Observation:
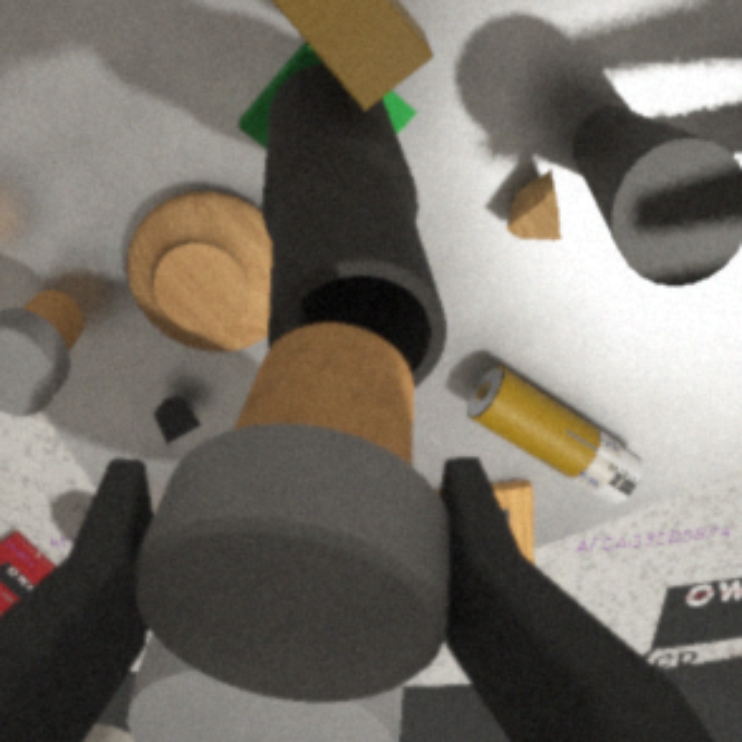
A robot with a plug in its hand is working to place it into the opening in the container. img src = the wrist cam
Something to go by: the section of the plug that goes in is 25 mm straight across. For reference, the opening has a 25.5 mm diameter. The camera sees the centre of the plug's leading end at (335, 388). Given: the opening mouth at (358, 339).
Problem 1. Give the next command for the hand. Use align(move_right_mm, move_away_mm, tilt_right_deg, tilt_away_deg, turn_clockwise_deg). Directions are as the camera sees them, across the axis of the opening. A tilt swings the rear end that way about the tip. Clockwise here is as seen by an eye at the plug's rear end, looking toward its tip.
align(4.3, 4.4, 10, 0, 0)
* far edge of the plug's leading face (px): (342, 445)
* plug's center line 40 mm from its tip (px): (288, 606)
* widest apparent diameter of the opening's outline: 147 px
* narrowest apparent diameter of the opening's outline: 121 px
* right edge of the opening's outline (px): (431, 331)
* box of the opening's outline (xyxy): [284, 275, 430, 397]
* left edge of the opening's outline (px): (284, 347)
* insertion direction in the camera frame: [0.00, -0.46, 0.89]
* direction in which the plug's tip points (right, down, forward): [0.17, -0.47, 0.87]
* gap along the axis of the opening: 18.7 mm
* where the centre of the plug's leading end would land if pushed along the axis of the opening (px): (330, 320)
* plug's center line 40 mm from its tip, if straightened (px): (351, 606)
